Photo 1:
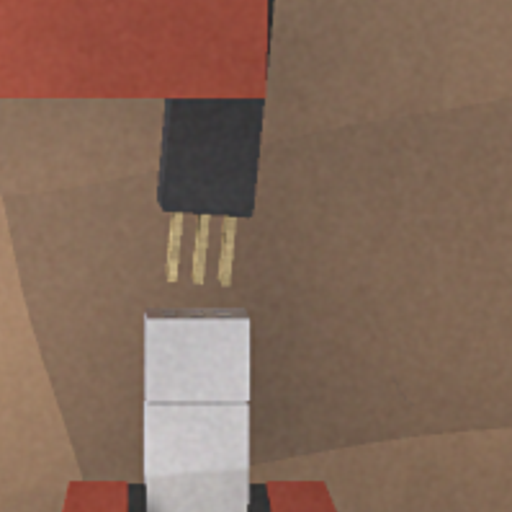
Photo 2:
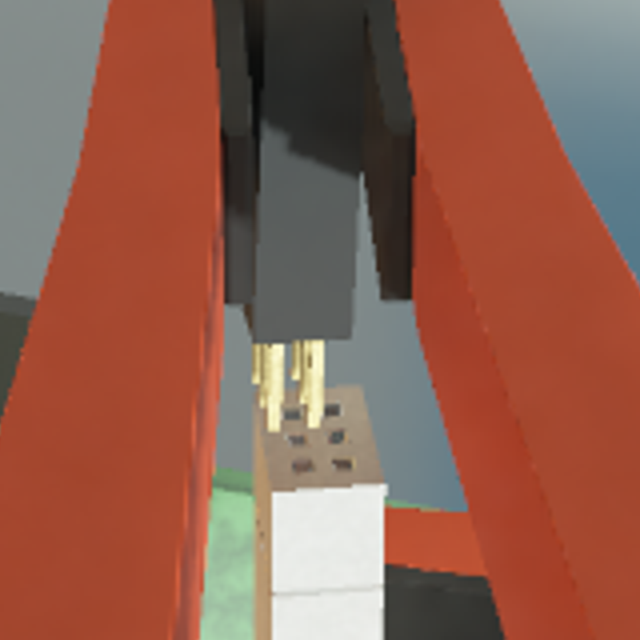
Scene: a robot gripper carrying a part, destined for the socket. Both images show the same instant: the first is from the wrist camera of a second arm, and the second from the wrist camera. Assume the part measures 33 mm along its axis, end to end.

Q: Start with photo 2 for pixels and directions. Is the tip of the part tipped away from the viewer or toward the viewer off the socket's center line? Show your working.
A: If it were straight, the part would be seen about 52° from end-on
It's seen about 57° from end-on
Its tail end leans 57 - 52 = 5° away from the viewer, so its tip points toward the viewer
So: Toward

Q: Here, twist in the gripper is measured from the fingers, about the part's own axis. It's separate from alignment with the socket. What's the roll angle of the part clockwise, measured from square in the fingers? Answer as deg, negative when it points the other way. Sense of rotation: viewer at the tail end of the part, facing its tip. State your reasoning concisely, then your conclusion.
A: Across its tip, its midline runs from (259, 402) to (311, 399)
Square in the fingers, that would run from (258, 400) to (311, 401)
So it's rolled about 8° anticlockwise
So: -8

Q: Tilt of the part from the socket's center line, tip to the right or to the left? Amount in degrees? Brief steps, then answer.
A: Tip at (285, 401)
20 mm back along its center line: (297, 112)
If it were straight, that would be at (285, 127)
The difference has a component of 12.4 px to the right
At about 16.69 px/mm, that's 12.4 / 16.69 = 0.7 mm
Its tail end leans asin(0.7 / 20) = 2° that way, so its tip points to the left
So: 2° left

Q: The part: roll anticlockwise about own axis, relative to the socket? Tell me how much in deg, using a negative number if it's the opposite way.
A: 3
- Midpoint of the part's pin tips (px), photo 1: (197, 280)
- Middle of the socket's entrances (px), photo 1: (196, 313)
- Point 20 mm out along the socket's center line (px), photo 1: (198, 99)
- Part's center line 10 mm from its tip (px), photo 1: (207, 176)
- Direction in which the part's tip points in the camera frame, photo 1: [-0.08, 0.98, 0.20]
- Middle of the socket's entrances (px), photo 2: (317, 437)
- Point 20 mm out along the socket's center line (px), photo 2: (318, 166)
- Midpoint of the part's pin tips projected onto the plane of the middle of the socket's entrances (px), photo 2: (285, 437)
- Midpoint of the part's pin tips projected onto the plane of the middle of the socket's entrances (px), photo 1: (197, 309)

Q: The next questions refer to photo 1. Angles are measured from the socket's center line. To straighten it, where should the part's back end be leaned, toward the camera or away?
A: It should be leaned away from the camera.

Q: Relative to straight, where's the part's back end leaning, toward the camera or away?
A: It's leaning toward the camera.

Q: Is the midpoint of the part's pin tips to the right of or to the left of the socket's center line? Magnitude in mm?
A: 0.1 mm right
